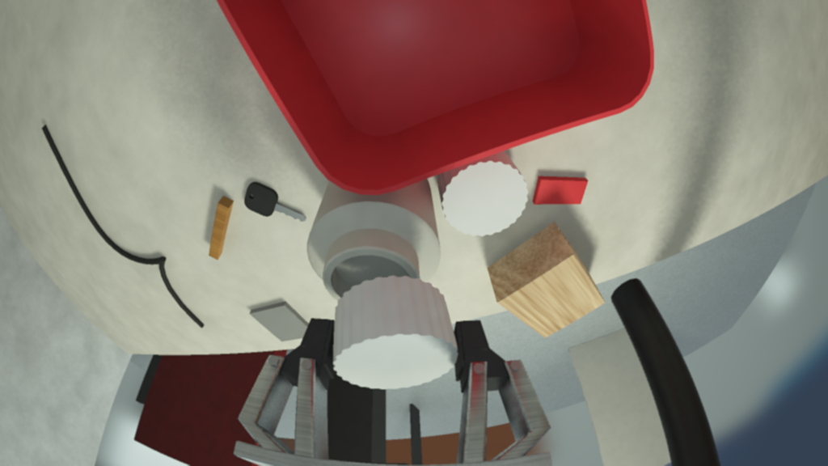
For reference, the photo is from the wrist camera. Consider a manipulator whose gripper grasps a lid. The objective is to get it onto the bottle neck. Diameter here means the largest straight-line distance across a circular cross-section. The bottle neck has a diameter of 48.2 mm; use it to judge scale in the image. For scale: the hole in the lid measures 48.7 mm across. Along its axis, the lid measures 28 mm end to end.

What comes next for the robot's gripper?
Tilt the lid's back end 5° to the left, pivoting on its leading end. Move the lid 10.4 mm to the left and 6.8 mm toward the viewer. Then guide it straight on.
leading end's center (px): (391, 313)
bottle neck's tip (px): (370, 284)
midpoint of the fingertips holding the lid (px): (395, 330)
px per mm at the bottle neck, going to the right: 2.1
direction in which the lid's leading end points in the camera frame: [-0.13, -0.63, 0.77]
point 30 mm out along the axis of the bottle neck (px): (366, 337)
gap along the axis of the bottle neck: 11.7 mm
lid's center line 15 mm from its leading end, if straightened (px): (390, 340)
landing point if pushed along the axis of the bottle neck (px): (391, 294)
